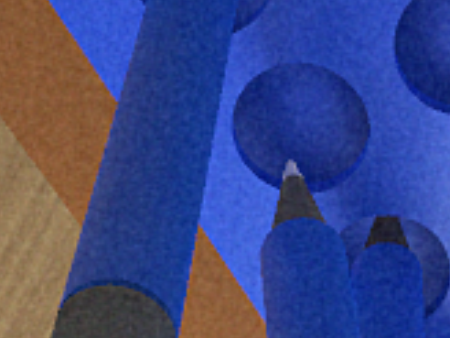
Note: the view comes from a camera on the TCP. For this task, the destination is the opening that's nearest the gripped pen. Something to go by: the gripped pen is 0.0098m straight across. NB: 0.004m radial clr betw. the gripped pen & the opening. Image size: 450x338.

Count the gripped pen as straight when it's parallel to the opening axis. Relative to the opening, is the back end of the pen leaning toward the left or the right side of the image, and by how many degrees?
Toward the right side, 6 degrees

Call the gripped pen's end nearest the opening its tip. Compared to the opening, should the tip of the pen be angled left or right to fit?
Right.

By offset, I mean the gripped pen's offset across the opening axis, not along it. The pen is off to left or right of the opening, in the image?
Left
